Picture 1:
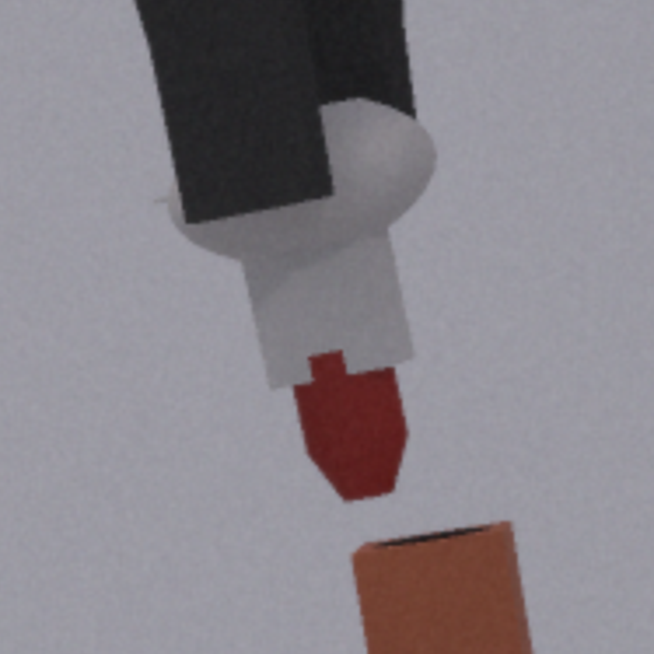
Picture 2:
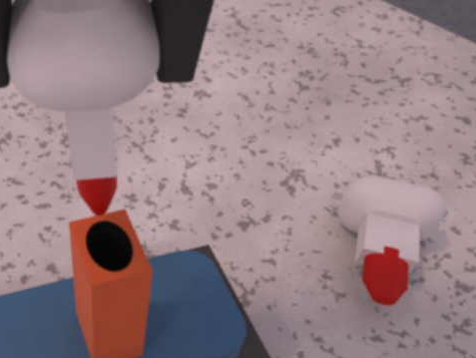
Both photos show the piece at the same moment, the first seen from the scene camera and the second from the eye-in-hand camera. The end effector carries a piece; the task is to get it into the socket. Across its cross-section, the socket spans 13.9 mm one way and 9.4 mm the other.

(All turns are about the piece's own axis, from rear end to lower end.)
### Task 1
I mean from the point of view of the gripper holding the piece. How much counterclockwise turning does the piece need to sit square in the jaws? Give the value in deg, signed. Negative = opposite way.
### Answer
-1
